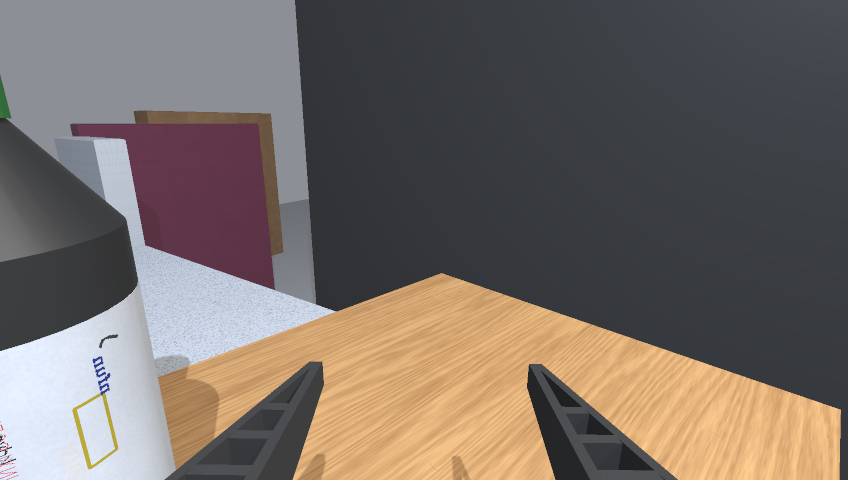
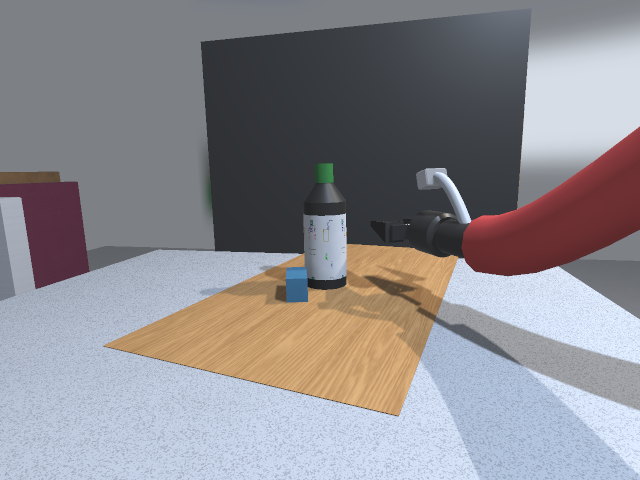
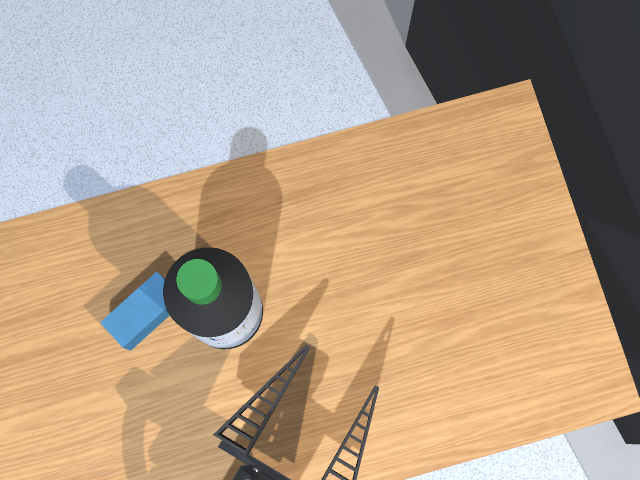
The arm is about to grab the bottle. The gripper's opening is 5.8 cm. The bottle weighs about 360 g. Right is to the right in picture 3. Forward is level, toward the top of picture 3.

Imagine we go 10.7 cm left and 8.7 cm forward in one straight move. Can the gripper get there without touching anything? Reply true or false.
false
